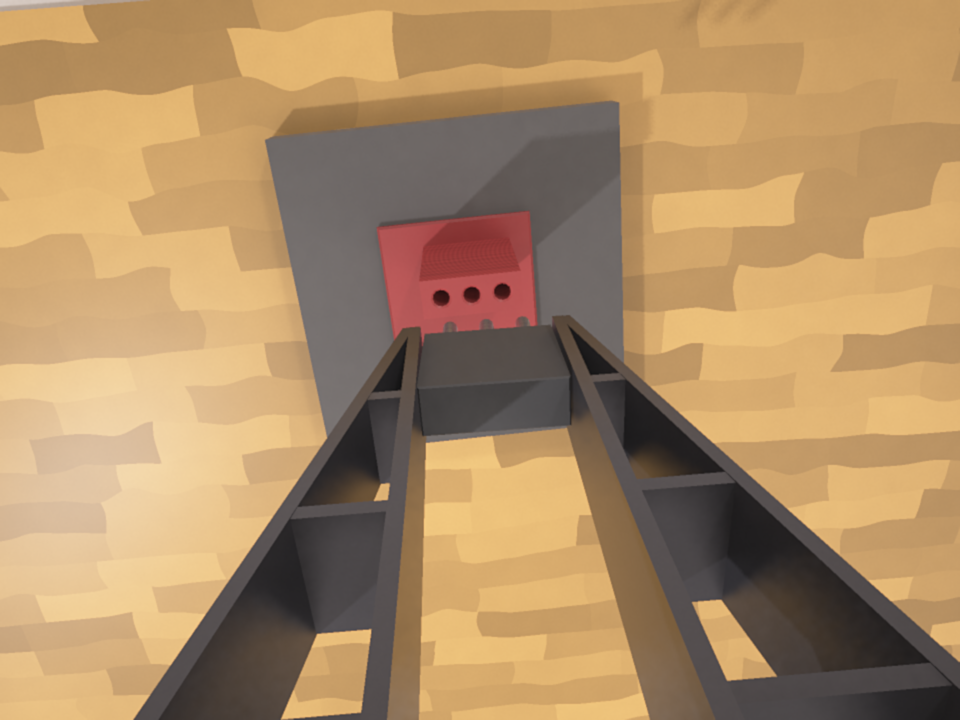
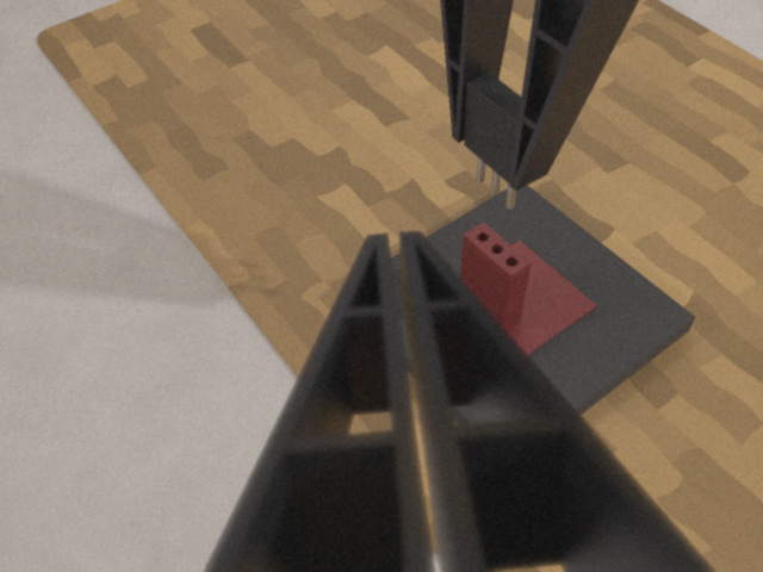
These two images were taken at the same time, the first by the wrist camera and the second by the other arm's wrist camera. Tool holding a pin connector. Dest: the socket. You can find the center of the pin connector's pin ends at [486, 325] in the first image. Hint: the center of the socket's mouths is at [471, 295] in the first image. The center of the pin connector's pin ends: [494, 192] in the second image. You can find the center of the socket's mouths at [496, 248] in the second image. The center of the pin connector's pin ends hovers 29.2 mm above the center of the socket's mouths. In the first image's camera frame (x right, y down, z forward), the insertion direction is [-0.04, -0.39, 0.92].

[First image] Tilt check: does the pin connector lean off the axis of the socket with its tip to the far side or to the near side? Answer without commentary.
Far side
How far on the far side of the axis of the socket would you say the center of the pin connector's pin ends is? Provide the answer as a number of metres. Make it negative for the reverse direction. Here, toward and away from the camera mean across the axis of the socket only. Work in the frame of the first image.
-0.002
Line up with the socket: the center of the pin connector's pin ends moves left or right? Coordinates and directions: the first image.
Left
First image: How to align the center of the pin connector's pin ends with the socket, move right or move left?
Left
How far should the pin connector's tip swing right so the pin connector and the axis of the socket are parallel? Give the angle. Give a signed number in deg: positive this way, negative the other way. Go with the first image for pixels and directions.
-1
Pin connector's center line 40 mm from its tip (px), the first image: [494, 400]
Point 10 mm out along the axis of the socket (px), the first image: [473, 307]
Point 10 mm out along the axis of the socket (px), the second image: [499, 230]
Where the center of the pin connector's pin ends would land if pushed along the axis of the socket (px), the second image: [488, 247]
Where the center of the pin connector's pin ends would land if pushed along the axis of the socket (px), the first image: [480, 286]
